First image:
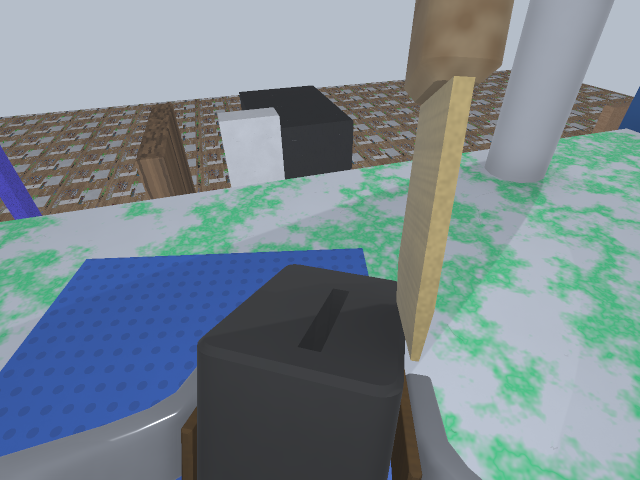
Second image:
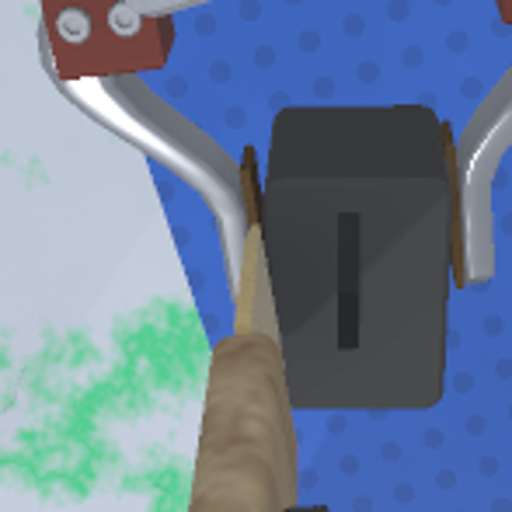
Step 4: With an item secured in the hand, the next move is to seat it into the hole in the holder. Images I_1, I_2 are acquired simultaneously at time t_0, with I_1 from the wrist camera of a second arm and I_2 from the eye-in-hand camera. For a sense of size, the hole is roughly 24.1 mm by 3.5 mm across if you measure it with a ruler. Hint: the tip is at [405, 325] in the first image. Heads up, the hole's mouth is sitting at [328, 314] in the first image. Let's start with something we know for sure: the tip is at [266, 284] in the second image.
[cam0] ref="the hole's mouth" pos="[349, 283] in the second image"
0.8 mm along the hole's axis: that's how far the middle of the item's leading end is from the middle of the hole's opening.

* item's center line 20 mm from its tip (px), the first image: [424, 206]
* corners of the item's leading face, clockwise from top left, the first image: [396, 300], [402, 301], [418, 361], [410, 360]
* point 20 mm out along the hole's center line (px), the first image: [339, 201]
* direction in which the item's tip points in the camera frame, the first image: [-0.08, 0.97, 0.24]
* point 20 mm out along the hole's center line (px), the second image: [349, 341]
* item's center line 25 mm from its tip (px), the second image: [260, 359]
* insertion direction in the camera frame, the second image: [0.01, -0.57, 0.82]
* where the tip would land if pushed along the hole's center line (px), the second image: [267, 281]
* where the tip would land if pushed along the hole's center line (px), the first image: [404, 330]

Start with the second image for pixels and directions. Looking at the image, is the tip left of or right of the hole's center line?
left

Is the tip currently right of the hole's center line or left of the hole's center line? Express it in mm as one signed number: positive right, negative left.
-13.3

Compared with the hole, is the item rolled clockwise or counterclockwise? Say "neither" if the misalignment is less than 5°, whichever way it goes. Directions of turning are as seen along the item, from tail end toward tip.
counterclockwise

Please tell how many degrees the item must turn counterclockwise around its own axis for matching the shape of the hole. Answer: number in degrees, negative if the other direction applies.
-8

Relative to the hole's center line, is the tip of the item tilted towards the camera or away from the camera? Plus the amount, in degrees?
0°
